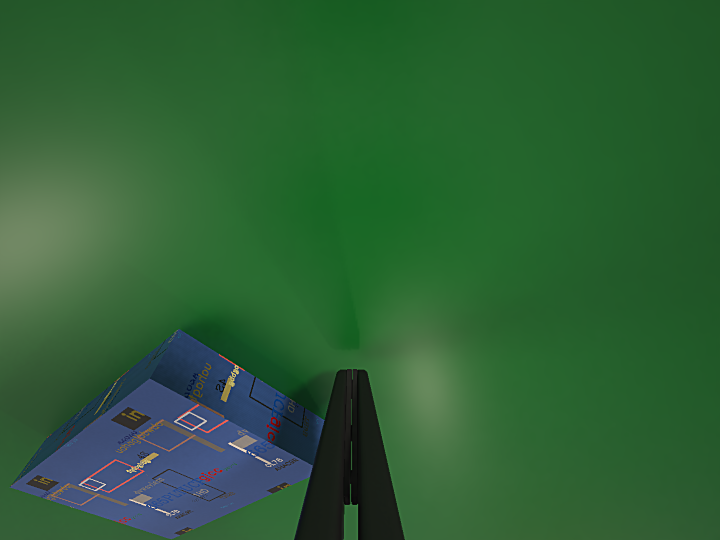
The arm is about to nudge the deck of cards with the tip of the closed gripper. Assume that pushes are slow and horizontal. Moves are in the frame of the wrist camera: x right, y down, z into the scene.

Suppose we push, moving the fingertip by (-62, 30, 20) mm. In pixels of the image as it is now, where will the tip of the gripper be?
(197, 434)

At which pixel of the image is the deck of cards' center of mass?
(174, 453)

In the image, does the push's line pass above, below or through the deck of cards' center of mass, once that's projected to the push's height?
Through it

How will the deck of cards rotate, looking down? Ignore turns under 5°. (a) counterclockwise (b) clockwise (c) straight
c
